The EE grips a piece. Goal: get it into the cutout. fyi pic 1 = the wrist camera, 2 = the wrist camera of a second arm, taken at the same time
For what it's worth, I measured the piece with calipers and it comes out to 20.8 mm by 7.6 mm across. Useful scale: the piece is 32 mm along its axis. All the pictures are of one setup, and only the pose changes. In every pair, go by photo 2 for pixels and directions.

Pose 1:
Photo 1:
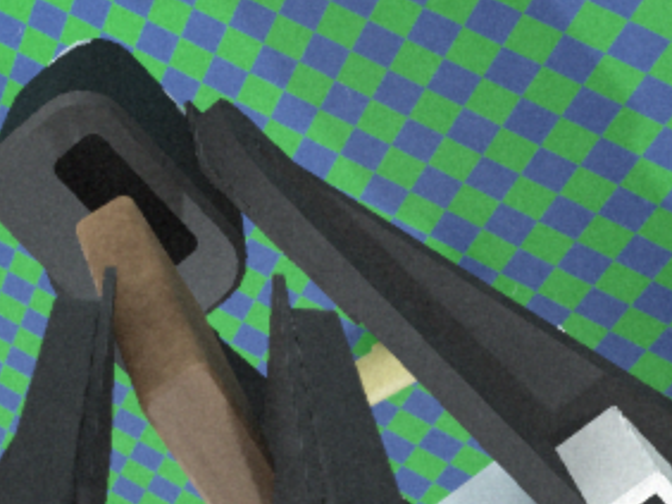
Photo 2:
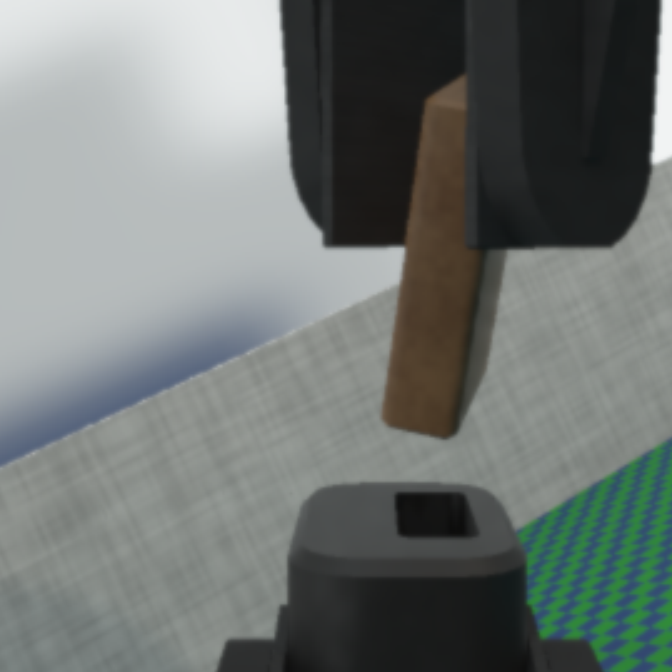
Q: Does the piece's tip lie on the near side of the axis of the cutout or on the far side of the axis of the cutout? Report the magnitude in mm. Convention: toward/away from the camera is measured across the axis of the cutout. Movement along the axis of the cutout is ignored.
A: 3.2 mm to the near side
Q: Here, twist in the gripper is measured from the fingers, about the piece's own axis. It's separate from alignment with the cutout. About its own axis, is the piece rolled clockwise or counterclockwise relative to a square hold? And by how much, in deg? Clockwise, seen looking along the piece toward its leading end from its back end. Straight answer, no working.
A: 30° counterclockwise
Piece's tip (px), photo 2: [436, 395]
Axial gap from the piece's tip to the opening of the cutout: 12.9 mm

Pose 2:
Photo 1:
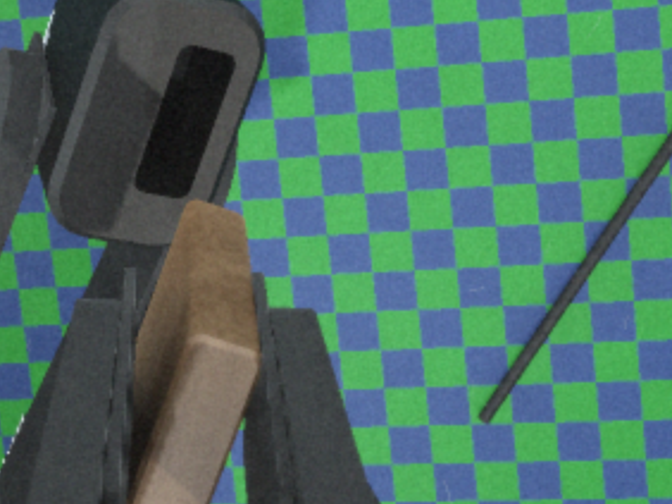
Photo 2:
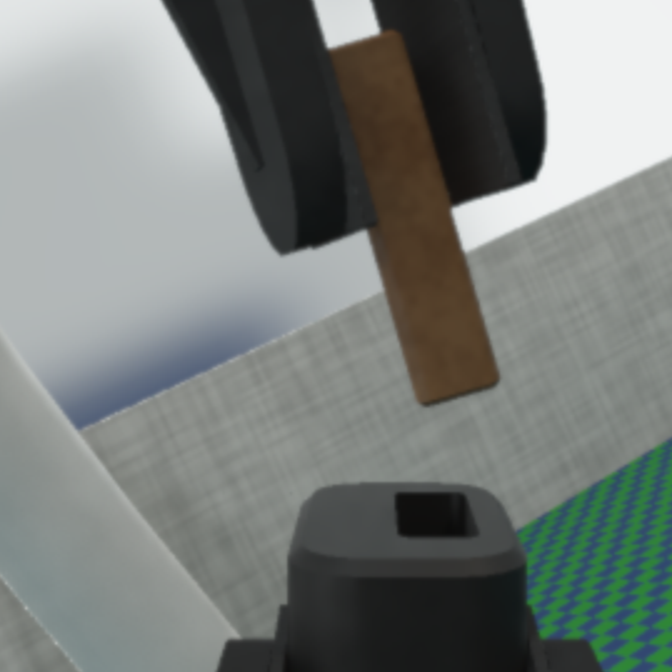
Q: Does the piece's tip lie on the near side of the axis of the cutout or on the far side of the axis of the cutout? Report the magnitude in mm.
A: 13.6 mm to the near side
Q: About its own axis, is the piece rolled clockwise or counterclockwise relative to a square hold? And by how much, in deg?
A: 17° clockwise
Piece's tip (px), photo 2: [454, 385]
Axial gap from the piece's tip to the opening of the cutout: 15.3 mm

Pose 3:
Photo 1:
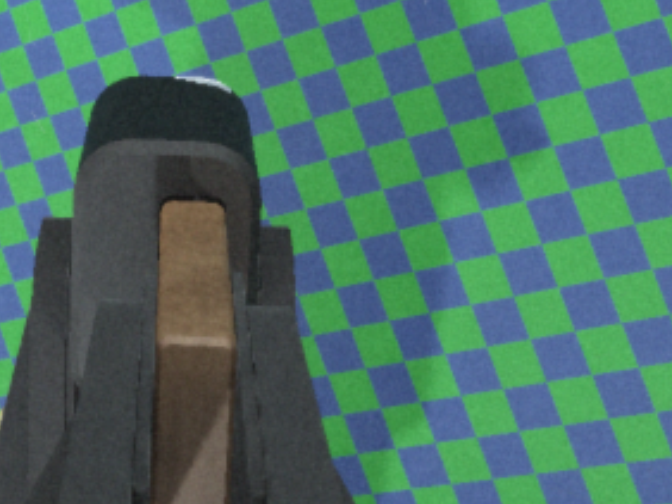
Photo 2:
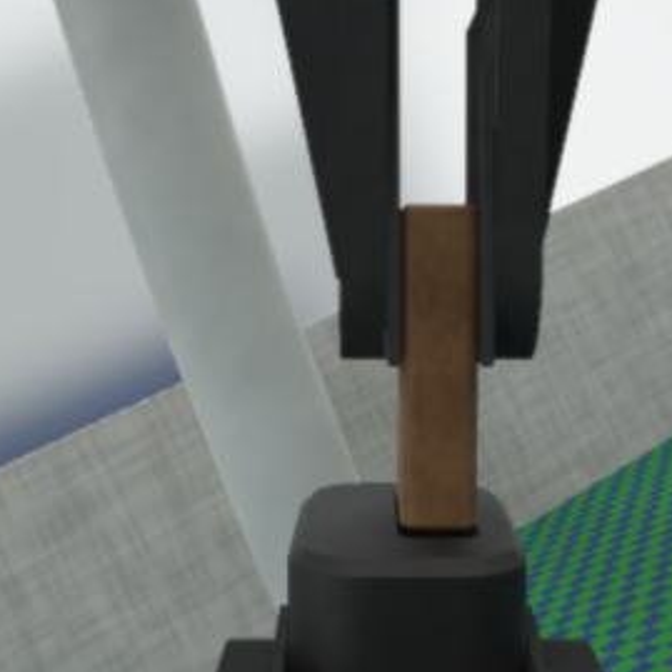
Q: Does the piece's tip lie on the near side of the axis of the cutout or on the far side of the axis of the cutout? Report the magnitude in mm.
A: 0.0 mm
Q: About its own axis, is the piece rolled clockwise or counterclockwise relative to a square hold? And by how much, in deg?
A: 0°
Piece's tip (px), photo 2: [433, 507]
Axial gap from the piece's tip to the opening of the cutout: 0.6 mm

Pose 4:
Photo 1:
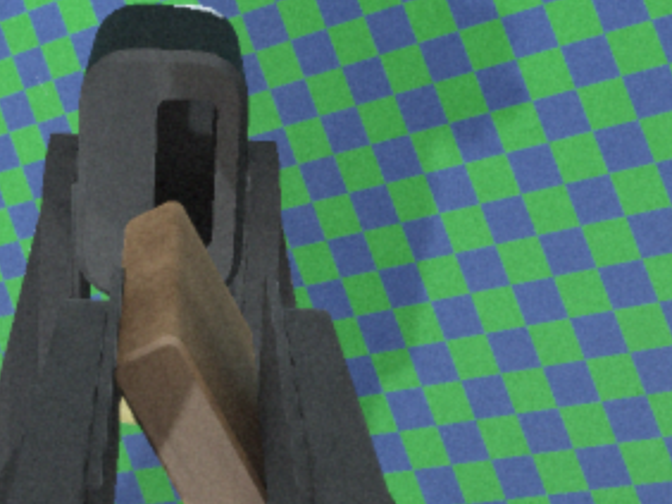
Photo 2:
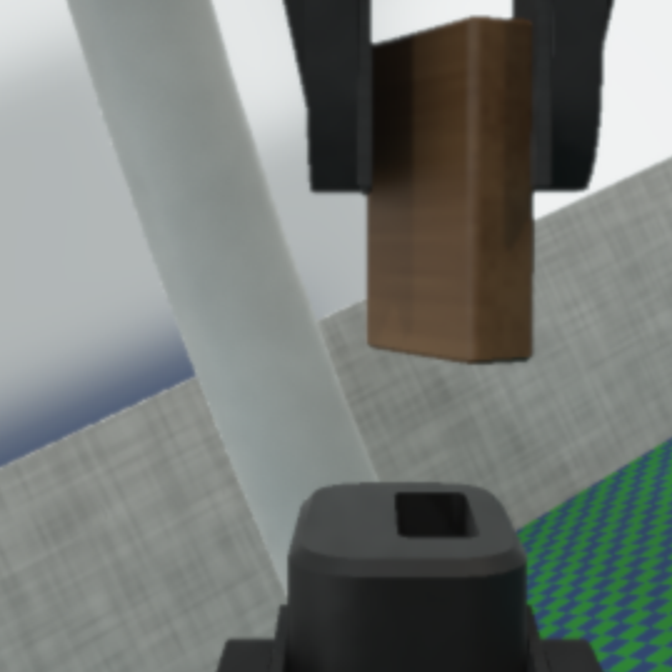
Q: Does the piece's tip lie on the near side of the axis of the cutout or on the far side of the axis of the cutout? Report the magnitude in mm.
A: 6.4 mm to the near side
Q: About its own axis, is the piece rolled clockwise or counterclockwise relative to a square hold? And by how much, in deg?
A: 30° counterclockwise
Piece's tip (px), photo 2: [445, 354]
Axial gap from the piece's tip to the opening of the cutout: 17.5 mm

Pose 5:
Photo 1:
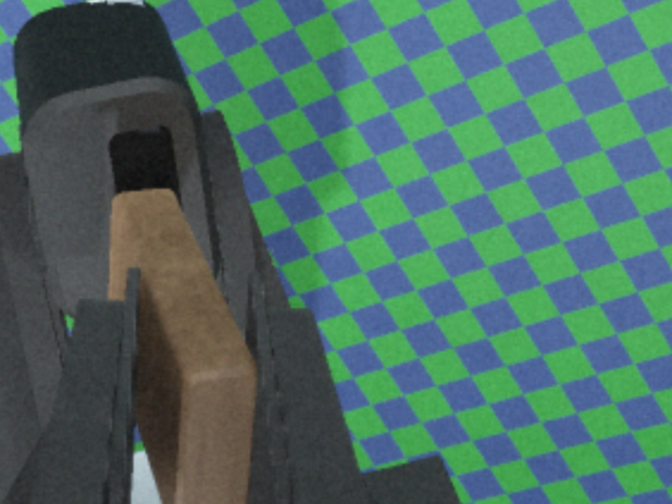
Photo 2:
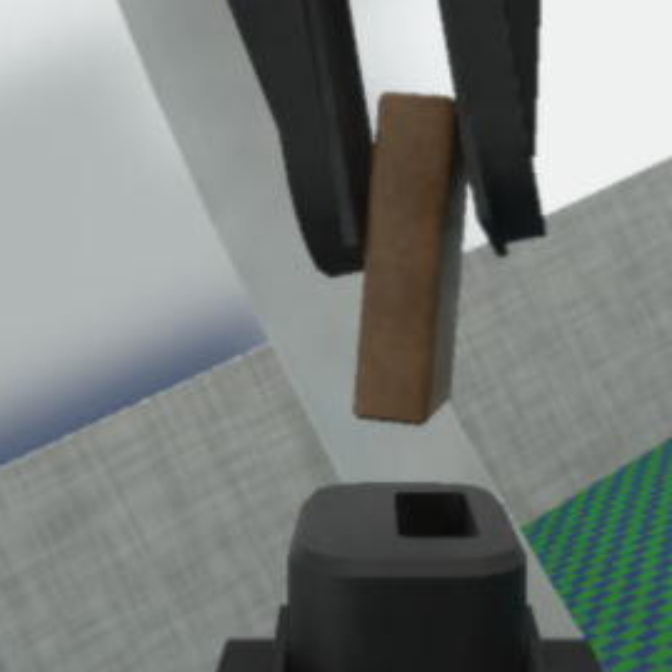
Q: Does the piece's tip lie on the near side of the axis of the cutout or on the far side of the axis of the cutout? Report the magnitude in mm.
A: 0.9 mm to the near side
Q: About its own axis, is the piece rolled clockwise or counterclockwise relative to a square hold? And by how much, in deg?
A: 1° clockwise
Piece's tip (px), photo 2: [404, 409]
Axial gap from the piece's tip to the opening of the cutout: 11.1 mm
